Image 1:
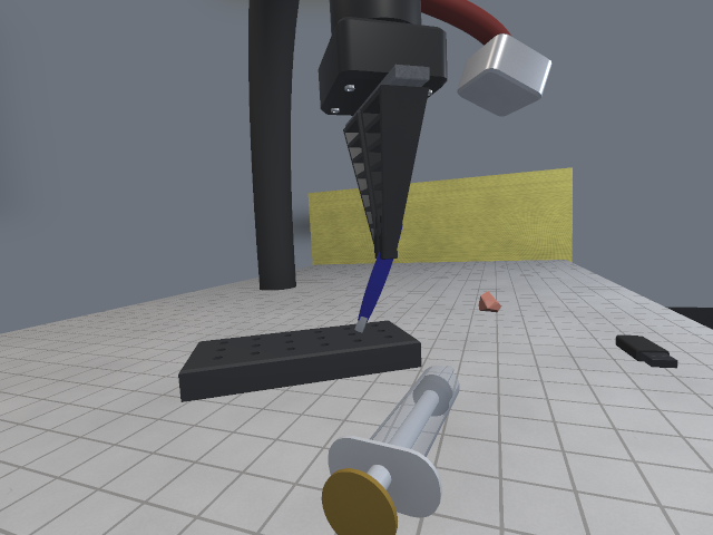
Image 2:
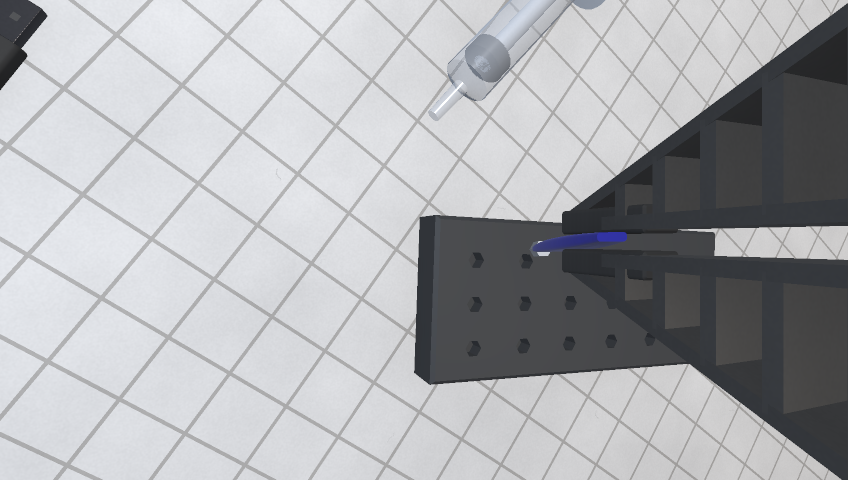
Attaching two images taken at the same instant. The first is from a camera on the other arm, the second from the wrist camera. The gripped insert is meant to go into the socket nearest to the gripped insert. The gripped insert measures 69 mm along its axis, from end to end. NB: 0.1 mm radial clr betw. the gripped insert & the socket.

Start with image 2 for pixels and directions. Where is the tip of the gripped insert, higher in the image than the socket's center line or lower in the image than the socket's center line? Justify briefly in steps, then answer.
Tip at (537, 249), socket at (526, 261)
Gap along the axis ≈ 7.2 mm
Pushed straight in, it lands at (525, 249)
Its miss has a component of 12.4 px toward the top of the picture
Scale that way ≈ 2.77 px/mm
Offset = 12.4 / 2.77 = 4.5 mm
=> higher
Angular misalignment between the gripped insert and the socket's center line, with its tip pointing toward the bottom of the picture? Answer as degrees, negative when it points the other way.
2
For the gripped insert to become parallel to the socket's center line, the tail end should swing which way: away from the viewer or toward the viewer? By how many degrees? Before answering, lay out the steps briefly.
Tip at (537, 249)
50 mm back along its center line: (582, 241)
If it were straight, that would be at (657, 253)
The difference has a component of 63.1 px toward the viewer
At about 3.21 px/mm, that's 63.1 / 3.21 = 19.7 mm
Its tail end leans asin(19.7 / 50) = 23° that way, so its tip points away from the viewer
=> away, 23°
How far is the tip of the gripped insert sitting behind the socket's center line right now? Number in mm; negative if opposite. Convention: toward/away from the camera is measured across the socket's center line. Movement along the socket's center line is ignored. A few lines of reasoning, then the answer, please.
Image 2: tip at (537, 249), socket at (526, 261)
Image 1: tip at (358, 330), socket at (357, 340)
Let g be the gap along the axis, d the offset away from image 2's camera, and s the offset downward in image 2
s ≈ -4.5 mm
In image 2 it looks 3.6 mm out along the axis: 0.56 g + 0.83 d + 0.02 s = 3.6
In image 1 it looks 5.7 mm out along the axis: 0.96 g - 0.06 d + 0.28 s = 5.7
Solving: g = 7.2 mm, d = -0.4 mm
=> -0.4
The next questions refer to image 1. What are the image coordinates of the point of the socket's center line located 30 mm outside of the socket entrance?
(354, 292)
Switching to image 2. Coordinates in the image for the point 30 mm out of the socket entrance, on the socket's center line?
(582, 265)
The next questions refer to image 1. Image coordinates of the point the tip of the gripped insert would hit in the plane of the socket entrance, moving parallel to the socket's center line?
(359, 342)
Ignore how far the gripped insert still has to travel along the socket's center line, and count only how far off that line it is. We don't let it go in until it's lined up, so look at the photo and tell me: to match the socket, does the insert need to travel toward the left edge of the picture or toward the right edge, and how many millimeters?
Toward the left edge, 1.3 mm
